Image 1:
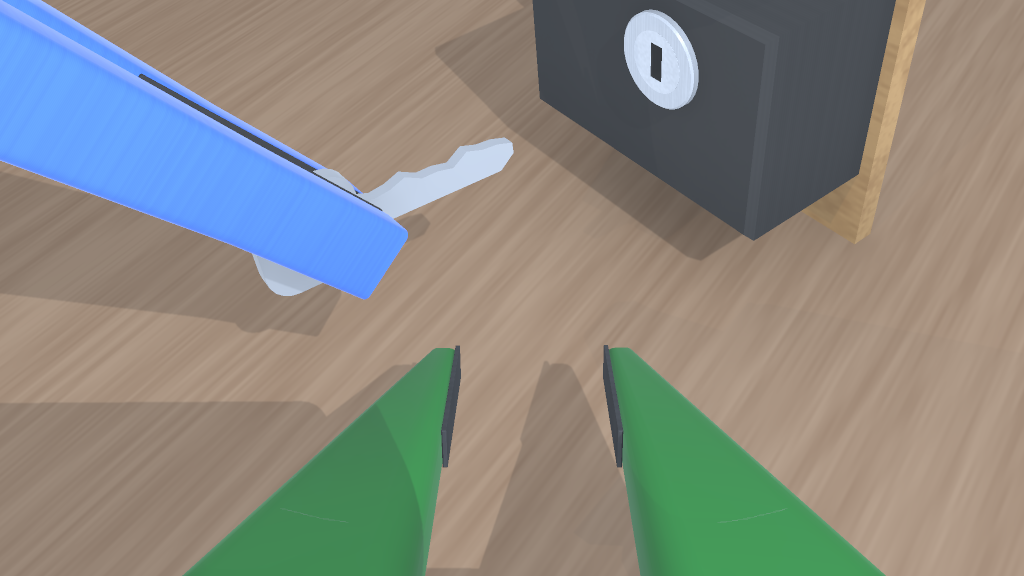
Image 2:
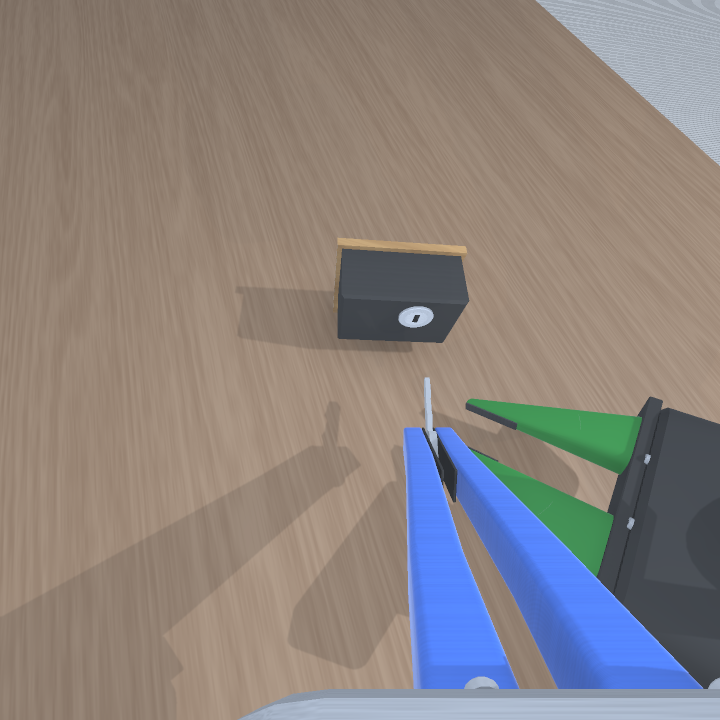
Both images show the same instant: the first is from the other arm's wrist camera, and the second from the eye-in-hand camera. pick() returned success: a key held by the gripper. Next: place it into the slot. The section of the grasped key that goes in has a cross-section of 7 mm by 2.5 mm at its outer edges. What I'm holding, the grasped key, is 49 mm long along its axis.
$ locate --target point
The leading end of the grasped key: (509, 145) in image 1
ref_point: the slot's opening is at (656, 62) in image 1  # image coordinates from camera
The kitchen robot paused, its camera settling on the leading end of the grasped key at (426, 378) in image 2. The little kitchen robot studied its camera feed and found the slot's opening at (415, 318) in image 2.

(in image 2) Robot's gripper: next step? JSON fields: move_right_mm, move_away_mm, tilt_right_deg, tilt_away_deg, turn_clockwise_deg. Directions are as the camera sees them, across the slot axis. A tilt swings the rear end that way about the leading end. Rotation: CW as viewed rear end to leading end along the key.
{"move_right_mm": -2.6, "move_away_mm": -0.3, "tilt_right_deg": 3, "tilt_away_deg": 2, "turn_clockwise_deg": 6}
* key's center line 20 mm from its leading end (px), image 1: (411, 187)
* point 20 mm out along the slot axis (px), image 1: (577, 102)
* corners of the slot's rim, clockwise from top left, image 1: (651, 42), (662, 48), (661, 82), (650, 76)
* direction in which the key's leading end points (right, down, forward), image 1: [0.84, -0.42, 0.35]
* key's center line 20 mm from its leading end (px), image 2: (428, 414)
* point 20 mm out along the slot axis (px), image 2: (419, 349)
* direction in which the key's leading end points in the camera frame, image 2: [0.04, -0.88, 0.47]
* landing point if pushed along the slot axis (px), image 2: (420, 318)
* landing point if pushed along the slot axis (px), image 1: (665, 65)
